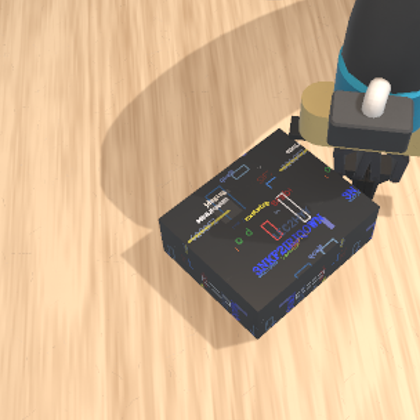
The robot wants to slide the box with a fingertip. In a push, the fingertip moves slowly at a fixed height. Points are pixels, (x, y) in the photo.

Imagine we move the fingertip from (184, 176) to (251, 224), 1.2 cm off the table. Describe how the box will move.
It slides along with almost no turn.

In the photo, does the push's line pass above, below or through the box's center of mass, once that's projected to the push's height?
Through it

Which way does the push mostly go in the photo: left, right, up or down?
right
